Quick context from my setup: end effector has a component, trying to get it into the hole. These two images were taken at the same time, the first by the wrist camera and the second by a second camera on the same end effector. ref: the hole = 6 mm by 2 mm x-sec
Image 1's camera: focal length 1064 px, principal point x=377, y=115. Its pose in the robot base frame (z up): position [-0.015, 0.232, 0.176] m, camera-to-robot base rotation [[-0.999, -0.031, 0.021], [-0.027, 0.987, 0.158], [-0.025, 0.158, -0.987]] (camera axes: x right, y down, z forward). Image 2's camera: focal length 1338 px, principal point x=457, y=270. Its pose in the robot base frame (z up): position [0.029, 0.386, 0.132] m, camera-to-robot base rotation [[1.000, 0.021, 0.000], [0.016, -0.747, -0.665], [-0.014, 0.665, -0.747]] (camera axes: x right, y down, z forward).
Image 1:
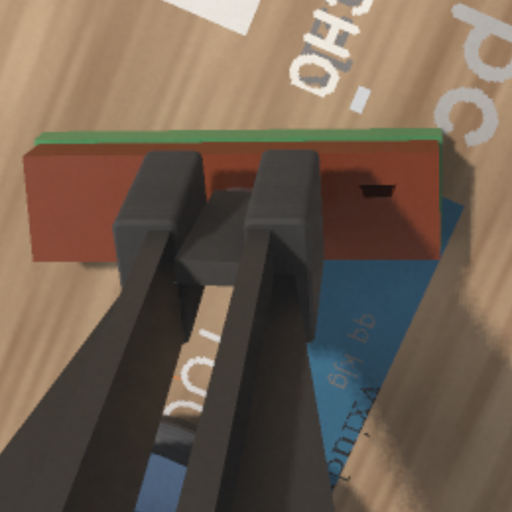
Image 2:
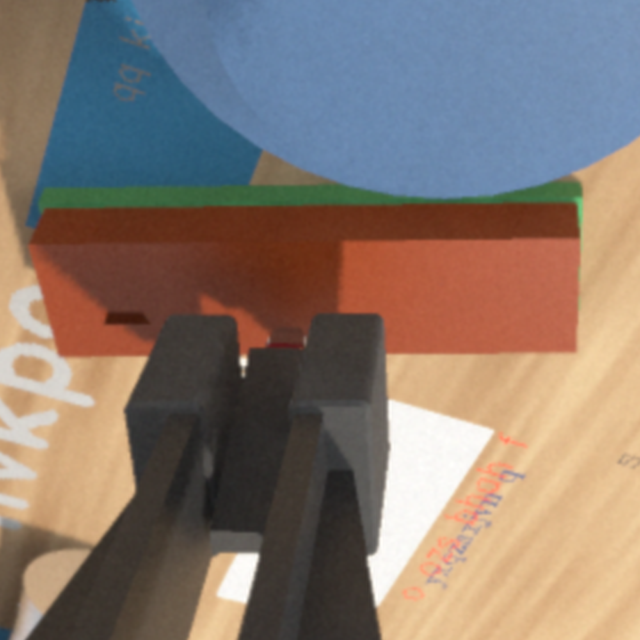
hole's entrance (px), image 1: x=377, y=191
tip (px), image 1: x=246, y=191
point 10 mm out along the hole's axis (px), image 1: x=376, y=211
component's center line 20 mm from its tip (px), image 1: x=225, y=234
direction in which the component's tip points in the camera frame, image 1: [0.02, -0.23, 0.97]
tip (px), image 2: x=289, y=330
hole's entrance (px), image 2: x=125, y=318
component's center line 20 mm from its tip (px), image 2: x=269, y=444
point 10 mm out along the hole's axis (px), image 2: x=107, y=371
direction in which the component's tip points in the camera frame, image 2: [0.02, -0.61, 0.80]
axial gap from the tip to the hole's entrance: 1.6 mm
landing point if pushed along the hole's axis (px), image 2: x=291, y=321
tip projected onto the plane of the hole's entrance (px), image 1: x=248, y=187

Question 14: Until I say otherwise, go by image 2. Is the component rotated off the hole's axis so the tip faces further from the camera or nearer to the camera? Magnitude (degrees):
0.0 deg
